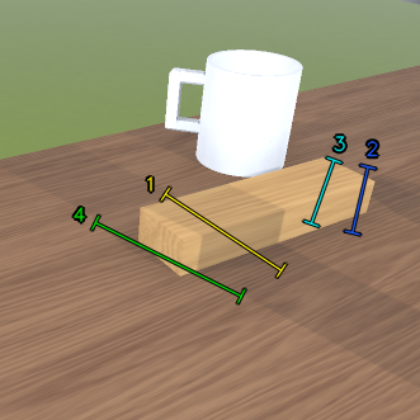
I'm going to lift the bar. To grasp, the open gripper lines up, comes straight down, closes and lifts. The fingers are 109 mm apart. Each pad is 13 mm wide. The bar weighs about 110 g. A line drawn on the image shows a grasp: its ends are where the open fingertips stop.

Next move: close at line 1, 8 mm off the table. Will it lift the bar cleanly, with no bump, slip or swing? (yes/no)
yes
